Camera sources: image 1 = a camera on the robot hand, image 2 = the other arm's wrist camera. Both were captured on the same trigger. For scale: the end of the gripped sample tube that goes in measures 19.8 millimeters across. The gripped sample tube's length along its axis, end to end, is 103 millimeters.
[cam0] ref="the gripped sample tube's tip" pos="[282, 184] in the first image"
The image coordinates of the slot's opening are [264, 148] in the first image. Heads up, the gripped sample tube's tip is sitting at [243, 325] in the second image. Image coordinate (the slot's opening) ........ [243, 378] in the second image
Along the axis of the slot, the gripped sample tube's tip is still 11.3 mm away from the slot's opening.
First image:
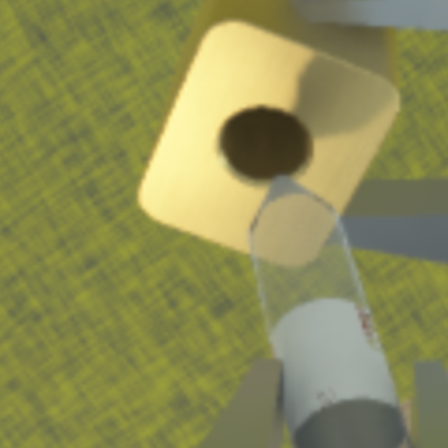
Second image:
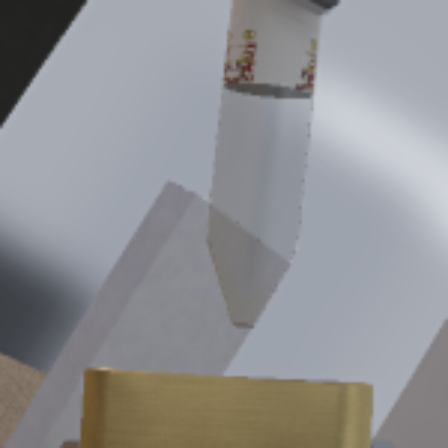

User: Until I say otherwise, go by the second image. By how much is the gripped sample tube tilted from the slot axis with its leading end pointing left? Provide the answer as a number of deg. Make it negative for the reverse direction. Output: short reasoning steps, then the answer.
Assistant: Leading end at [243, 325]
50 mm back along its center line: [267, 94]
If it were straight, that would be at [255, 104]
The difference has a component of 11.7 px right
At about 4.54 px/mm, that's 11.7 / 4.54 = 2.6 mm
Its rear end leans asin(2.6 / 50) = 3° that way, so its leading end points left
=> +3
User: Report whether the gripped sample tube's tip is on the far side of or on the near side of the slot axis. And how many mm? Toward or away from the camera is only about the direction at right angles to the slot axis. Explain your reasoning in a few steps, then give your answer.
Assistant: The second image: leading end at [243, 325], slot at [243, 378]
The first image: leading end at [282, 184], slot at [264, 148]
Let g be the gap along the axis, d the offset away from the second image's camera, and s the offset to the right in the second image
s ≈ -0.8 mm
In the second image it looks 11.4 mm out along the axis: 1.0 g - 0.02 d = 11.4
In the first image it looks 5.2 mm across the axis (right is positive): -0.99 d + 0.14 s = 5.2
Solving: g = 11.3 mm, d = -5.4 mm
=> Near side, 5.4 mm
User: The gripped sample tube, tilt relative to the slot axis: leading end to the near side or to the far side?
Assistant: Far side
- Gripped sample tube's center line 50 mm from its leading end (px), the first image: [321, 335]
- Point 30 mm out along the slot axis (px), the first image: [252, 225]
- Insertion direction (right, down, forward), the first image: [0.01, -0.56, 0.83]
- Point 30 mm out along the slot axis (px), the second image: [251, 245]
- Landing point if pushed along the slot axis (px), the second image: [240, 378]
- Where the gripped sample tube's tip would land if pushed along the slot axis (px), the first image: [285, 156]
